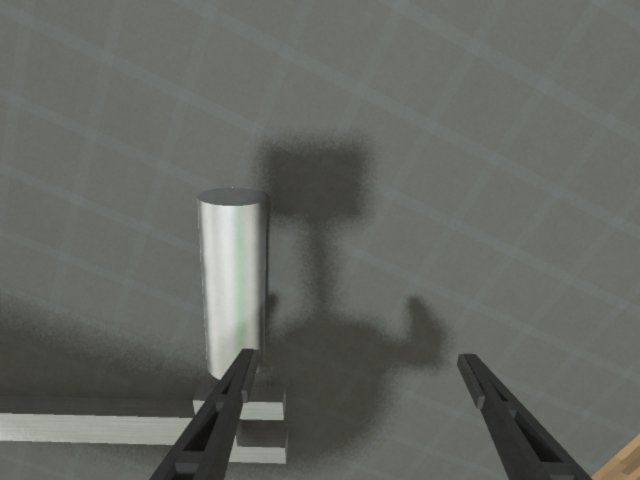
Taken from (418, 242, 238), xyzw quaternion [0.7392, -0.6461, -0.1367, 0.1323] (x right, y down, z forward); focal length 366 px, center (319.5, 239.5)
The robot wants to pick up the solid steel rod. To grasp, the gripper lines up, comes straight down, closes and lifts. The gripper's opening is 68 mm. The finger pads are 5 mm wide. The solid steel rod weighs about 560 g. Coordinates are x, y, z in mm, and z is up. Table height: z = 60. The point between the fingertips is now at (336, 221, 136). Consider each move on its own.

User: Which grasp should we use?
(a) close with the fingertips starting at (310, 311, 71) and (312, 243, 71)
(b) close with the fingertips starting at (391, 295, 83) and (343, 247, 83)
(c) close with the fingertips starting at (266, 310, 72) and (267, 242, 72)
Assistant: (a)
